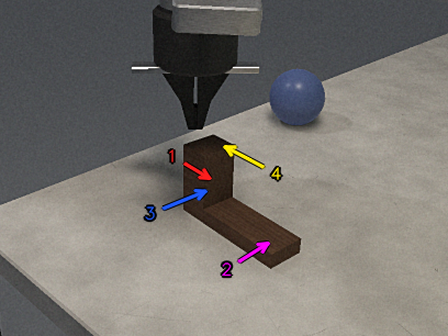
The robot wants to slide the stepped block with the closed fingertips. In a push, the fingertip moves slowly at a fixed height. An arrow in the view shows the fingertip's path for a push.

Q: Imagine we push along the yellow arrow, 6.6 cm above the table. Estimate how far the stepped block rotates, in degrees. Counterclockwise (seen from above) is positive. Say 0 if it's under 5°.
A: 14
